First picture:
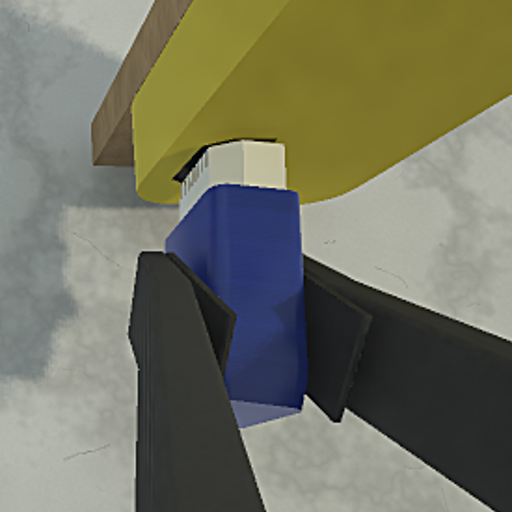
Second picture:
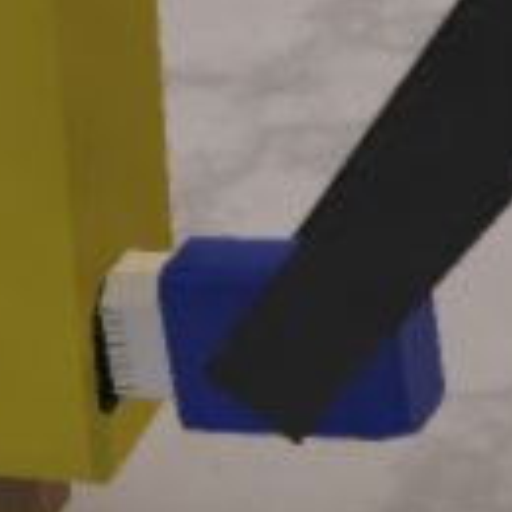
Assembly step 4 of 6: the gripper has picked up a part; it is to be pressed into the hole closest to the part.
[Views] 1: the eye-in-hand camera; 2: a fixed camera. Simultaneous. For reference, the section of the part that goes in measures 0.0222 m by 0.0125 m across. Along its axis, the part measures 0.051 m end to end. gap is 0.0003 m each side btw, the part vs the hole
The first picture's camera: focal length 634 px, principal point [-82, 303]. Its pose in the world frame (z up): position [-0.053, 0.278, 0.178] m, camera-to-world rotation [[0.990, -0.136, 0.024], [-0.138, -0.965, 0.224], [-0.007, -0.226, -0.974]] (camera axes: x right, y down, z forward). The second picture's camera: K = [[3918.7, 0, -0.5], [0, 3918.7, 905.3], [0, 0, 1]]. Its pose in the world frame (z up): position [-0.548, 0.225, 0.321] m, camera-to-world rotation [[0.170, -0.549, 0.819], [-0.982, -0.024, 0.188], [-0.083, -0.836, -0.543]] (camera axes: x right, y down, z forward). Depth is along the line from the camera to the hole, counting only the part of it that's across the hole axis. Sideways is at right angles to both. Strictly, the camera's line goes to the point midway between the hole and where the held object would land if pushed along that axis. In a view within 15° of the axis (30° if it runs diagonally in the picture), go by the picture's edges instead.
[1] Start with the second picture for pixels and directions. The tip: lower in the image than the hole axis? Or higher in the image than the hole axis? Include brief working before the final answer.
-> Tip at [122, 331], hole at [107, 348]
Gap along the axis ≈ 2.7 mm
Pushed straight in, it lands at [106, 330]
Its miss has a component of 17.5 px toward the top of the picture
Scale that way ≈ 6.33 px/mm
Offset = 17.5 / 6.33 = 2.8 mm
So: Higher

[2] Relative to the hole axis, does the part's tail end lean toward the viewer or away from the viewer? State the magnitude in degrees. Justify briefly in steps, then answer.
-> If it were straight, the part would be seen about 73° from end-on
It's seen about 65° from end-on
Its tail end leans 73 - 65 = 8° toward the viewer, so its tip points away from the viewer
So: Toward, 8°

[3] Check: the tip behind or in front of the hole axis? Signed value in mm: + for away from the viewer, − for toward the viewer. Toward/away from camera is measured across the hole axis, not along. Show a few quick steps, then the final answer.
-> The second picture: tip at [122, 331], hole at [107, 348]
The first picture: tip at [224, 169], hole at [217, 164]
Let g be the gap along the axis, d the offset away from the second picture's camera, and s the offset downward in the second picture
s ≈ -2.8 mm
In the second picture it looks 2.2 mm out along the axis: 0.95 g + 0.3 d = 2.2
In the first picture it looks 1.4 mm across the axis (right is positive): 0.61 d - 0.79 s = 1.4
Solving: g = 2.7 mm, d = -1.3 mm
So: -1.3

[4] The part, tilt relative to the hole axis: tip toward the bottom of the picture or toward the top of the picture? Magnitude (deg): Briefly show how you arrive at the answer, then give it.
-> Tip at [122, 331]
50 mm back along its center line: [416, 343]
If it were straight, that would be at [429, 352]
The difference has a component of 8.4 px toward the top of the picture
At about 6.55 px/mm, that's 8.4 / 6.55 = 1.3 mm
Its tail end leans asin(1.3 / 50) = 1° that way, so its tip points toward the bottom of the picture
So: Down, 1°
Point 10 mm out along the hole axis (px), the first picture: [221, 208]
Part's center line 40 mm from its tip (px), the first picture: [227, 358]
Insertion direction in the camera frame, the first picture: [0.02, -0.97, 0.23]
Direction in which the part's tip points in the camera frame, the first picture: [0.14, -0.94, 0.30]
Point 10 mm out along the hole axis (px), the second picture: [167, 352]
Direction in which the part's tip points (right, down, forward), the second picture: [-0.89, -0.10, 0.45]
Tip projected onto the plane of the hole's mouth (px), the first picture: [223, 157]

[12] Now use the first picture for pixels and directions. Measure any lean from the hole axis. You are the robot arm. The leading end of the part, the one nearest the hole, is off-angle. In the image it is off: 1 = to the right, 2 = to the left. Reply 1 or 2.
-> 1
